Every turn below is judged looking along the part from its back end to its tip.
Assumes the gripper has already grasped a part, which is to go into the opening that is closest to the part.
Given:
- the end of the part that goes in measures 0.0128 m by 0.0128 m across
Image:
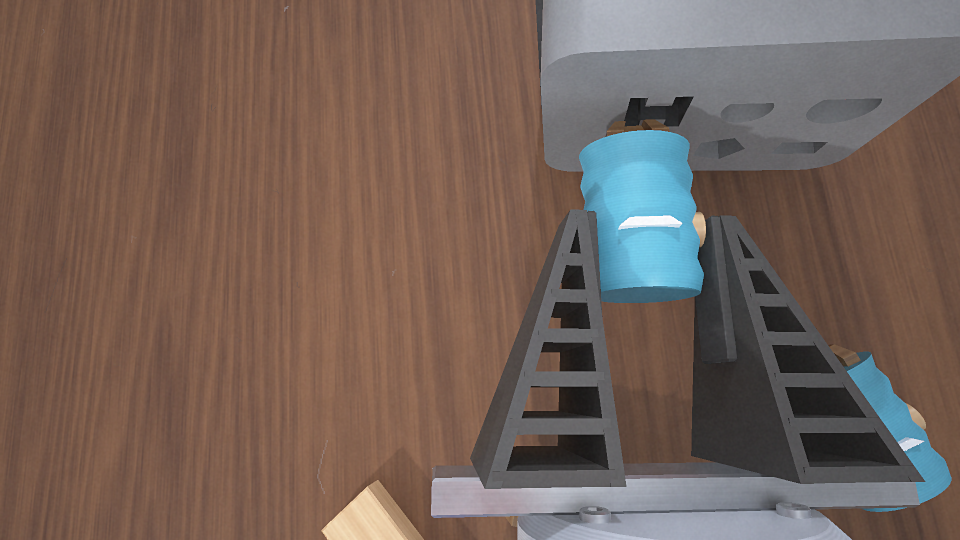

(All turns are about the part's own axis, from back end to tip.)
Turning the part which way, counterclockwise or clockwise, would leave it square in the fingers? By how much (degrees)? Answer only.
clockwise, 12°

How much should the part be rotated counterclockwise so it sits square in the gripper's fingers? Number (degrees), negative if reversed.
-12
